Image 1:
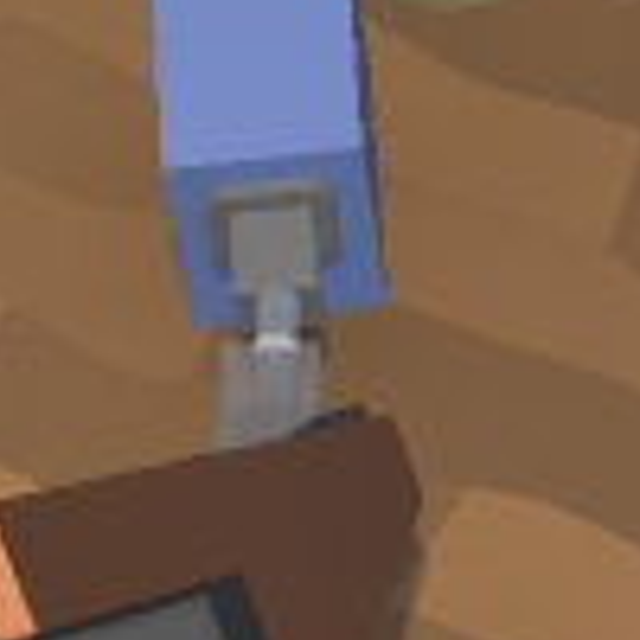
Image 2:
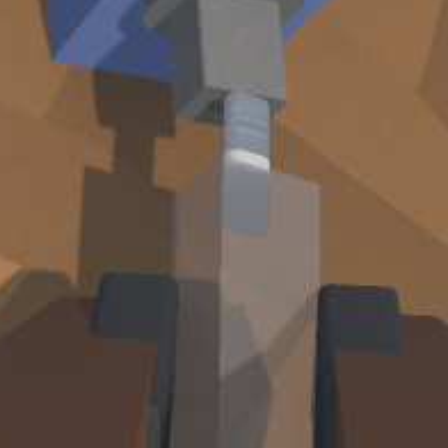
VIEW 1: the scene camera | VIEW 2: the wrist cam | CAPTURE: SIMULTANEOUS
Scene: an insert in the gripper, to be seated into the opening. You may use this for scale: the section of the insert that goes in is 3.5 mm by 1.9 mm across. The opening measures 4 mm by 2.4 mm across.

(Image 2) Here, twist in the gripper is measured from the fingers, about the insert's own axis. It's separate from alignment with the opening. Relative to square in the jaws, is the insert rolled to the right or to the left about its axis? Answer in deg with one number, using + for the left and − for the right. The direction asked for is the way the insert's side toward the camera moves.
-29.8
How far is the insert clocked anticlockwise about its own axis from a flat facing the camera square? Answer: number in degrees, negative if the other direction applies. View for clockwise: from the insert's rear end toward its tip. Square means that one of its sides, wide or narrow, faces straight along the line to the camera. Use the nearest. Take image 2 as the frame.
-30.6
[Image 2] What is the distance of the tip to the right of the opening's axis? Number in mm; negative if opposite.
1.2
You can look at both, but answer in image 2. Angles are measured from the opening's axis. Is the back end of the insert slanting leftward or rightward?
It slants leftward.
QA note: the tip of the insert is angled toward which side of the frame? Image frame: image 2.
Right
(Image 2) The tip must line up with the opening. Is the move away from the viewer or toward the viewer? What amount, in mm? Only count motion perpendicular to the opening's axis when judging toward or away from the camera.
1.6 mm away
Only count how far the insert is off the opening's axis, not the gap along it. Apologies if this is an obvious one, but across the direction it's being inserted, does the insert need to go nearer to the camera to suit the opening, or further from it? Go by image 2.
further
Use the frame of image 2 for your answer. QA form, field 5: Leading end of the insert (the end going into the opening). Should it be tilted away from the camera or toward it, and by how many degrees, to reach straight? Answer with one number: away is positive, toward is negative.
-4.4°
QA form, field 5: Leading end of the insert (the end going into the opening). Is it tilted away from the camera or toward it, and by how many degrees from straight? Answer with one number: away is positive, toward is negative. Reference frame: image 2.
4.4°
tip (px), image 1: (279, 298)
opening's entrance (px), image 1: (278, 309)
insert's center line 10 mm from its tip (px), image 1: (271, 395)
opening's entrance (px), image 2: (231, 109)
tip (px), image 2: (246, 101)
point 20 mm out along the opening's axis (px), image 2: (251, 367)
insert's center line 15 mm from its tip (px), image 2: (244, 287)
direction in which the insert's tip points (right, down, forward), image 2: [0.05, -0.87, 0.49]
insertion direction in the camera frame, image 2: [-0.04, -0.90, 0.43]
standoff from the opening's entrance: 0.3 mm
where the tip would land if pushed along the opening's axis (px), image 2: (246, 98)
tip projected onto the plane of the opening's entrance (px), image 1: (278, 295)
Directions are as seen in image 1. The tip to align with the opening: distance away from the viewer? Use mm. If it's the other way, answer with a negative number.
2.0
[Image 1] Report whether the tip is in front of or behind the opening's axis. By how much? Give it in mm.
2.0 mm in front
